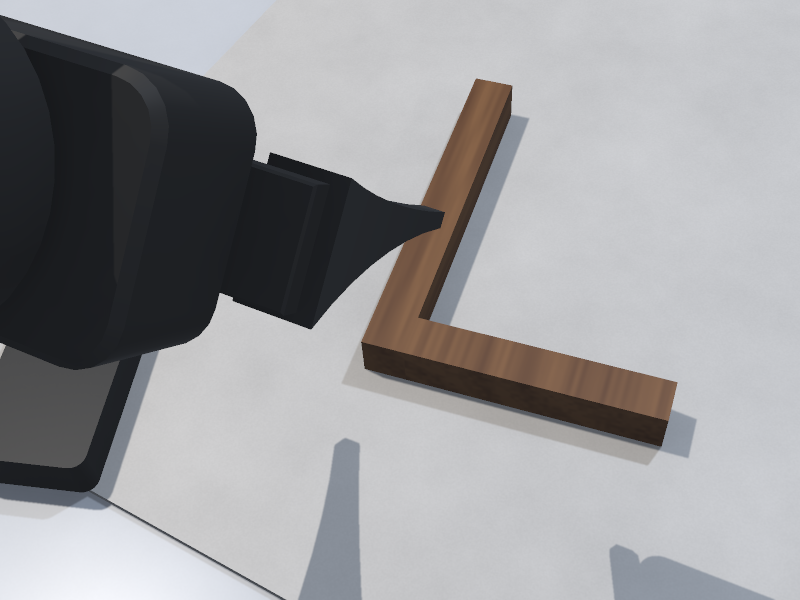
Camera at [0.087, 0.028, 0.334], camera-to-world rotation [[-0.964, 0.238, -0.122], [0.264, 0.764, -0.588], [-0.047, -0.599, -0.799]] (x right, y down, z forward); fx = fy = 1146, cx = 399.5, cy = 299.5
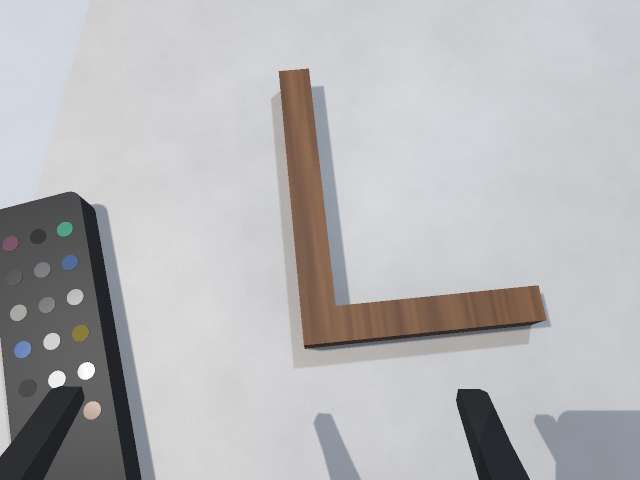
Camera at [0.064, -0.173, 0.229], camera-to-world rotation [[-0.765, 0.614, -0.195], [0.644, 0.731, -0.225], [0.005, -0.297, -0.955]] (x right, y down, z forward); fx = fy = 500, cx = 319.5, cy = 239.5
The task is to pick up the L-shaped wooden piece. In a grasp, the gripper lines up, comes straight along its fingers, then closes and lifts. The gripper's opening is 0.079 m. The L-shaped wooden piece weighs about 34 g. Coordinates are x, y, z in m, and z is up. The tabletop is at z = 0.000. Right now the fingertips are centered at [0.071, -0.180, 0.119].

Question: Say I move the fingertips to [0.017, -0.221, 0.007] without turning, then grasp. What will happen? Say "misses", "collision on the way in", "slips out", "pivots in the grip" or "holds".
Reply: holds
